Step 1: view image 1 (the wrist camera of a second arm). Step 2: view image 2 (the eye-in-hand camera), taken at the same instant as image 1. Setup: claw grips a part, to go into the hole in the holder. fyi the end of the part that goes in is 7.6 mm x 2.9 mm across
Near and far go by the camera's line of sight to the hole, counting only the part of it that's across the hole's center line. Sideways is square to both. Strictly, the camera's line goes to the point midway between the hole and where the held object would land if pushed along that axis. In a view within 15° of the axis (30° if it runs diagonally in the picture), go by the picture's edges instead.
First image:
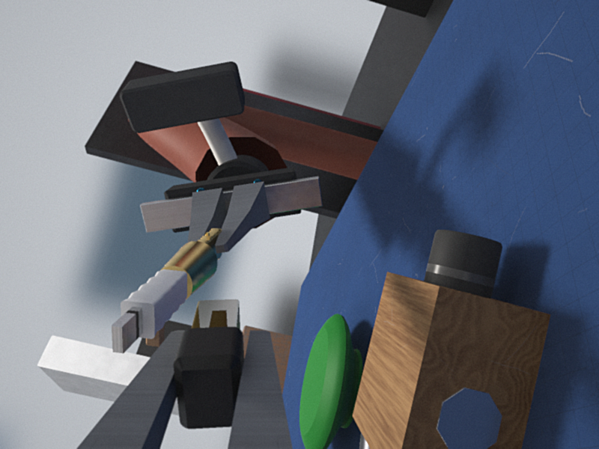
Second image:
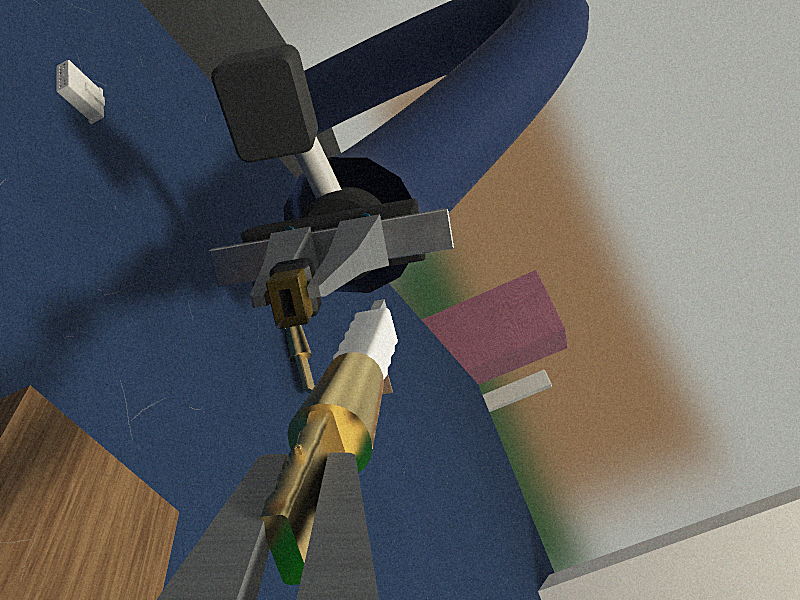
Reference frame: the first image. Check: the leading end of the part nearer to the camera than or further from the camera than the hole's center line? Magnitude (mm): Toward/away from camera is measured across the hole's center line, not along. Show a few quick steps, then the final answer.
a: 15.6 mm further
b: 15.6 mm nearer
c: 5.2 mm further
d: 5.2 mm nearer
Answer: The first image: tip at (117, 339), hole at (220, 325)
The second image: tip at (382, 312), hole at (287, 303)
Let g be the gap along the axis, d the offset away from the first image's camera, and s the offset to the right in the first image
s ≈ -22.5 mm
In the first image it looks -6.7 mm out along the axis: 0.55 g - 0.82 d - 0.15 s = -6.7
In the second image it looks 23.7 mm across the axis (right is positive): 0.9 d - 0.43 s = 23.7
Solving: g = 4.9 mm, d = 15.6 mm
Final answer: a
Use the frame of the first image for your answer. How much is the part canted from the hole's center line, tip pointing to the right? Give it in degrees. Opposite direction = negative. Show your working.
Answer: Tip at (117, 339)
50 mm back along its center line: (187, 271)
If it were straight, that would be at (159, 256)
The difference has a component of 30.7 px to the right
At about 2.86 px/mm, that's 30.7 / 2.86 = 10.7 mm
Its back end leans asin(10.7 / 50) = 12° that way, so its tip points to the left
Final answer: -12
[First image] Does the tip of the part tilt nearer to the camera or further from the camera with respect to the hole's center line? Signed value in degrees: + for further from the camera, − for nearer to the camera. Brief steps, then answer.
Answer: Tip at (117, 339)
50 mm back along its center line: (187, 271)
If it were straight, that would be at (159, 256)
The difference has a component of 4.6 px further from the camera
At about 2.51 px/mm, that's 4.6 / 2.51 = 1.8 mm
Its back end leans asin(1.8 / 50) = 2° that way, so its tip points nearer to the camera
Final answer: -2
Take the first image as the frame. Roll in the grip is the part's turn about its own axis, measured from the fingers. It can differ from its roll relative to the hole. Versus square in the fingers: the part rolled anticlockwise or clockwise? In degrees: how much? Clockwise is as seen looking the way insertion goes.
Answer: Anticlockwise, 12°
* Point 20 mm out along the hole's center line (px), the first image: (226, 285)
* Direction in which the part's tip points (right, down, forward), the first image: [-0.12, 0.23, -0.97]
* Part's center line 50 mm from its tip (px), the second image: (343, 408)
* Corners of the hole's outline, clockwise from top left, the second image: (278, 290), (289, 288), (296, 315), (284, 317)
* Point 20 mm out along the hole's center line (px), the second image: (275, 322)
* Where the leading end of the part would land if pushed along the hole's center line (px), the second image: (382, 307)
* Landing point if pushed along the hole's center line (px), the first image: (111, 351)
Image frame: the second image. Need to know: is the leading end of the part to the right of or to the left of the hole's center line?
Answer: Right
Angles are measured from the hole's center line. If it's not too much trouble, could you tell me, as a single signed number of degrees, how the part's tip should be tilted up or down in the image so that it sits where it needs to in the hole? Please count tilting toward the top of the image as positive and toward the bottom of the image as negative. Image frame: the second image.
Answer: -8°
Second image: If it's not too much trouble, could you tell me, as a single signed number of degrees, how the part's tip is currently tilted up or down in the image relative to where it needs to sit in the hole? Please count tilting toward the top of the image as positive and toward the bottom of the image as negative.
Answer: +8°
